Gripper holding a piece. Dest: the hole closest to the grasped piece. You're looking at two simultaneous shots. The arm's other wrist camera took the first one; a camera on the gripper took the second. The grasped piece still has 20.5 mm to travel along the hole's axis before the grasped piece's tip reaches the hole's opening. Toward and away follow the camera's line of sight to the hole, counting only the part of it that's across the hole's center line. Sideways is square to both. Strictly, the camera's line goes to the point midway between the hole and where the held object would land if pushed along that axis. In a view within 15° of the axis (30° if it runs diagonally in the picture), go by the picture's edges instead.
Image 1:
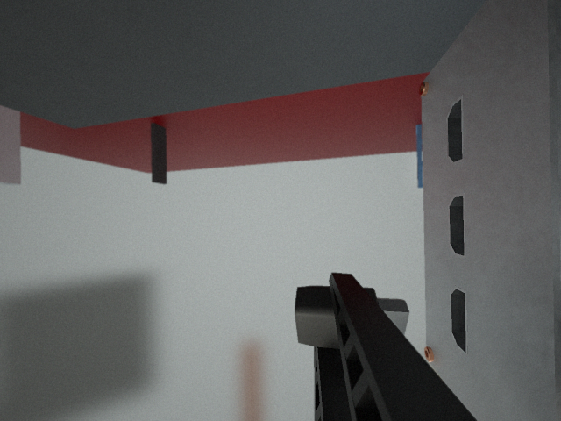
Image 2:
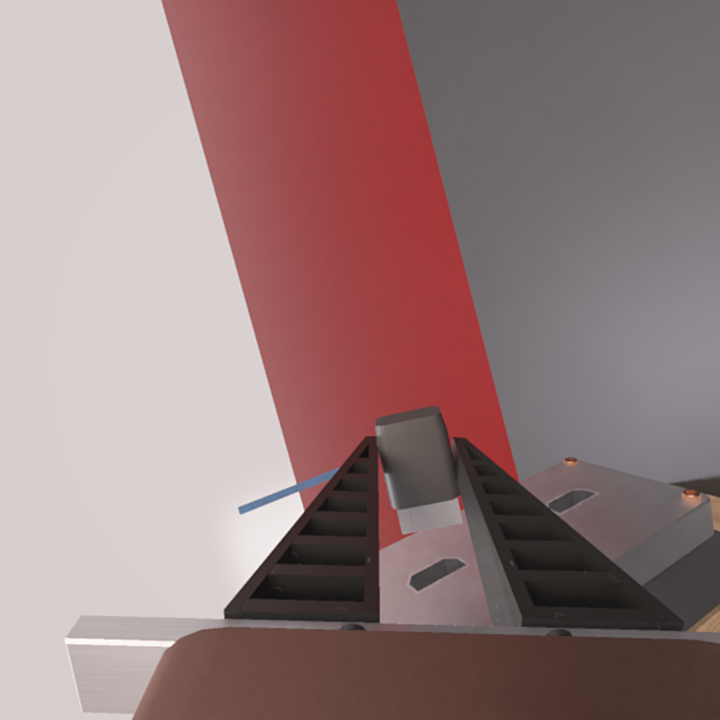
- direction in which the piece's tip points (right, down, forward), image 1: [0.98, -0.02, -0.20]
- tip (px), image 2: (431, 523)
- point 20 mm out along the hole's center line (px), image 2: (424, 519)
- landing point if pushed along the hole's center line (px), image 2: (442, 578)
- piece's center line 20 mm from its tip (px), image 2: (418, 466)
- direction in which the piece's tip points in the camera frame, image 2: [0.23, 0.97, 0.12]
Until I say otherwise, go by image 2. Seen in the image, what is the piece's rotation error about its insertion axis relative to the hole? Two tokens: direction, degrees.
clockwise 29.9
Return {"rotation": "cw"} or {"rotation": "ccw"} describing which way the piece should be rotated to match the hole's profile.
{"rotation": "ccw"}
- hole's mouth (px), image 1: (458, 317)
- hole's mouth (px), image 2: (435, 572)
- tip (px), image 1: (402, 321)
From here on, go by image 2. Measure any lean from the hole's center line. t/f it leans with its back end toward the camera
false
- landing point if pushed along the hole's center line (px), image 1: (466, 324)
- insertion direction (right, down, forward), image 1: [0.99, -0.02, -0.16]
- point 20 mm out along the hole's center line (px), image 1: (399, 315)
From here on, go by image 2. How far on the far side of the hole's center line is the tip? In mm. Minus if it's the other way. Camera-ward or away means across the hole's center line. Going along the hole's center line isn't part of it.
-4.4
